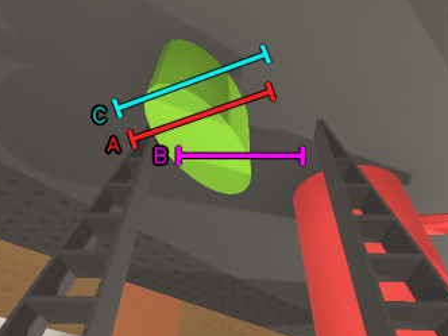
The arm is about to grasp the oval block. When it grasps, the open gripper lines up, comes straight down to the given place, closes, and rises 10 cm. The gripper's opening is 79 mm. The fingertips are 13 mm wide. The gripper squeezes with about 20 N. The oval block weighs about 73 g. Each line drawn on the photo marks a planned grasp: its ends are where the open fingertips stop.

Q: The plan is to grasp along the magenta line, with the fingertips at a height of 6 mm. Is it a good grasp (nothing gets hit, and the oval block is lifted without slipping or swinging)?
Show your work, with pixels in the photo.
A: Open fingertips: [178, 155] and [302, 155]
Way in: clear.
The fingers overlap it by 28 mm from their tips.
They only catch its edge, so the first finger pushes it aside.
Answer: No
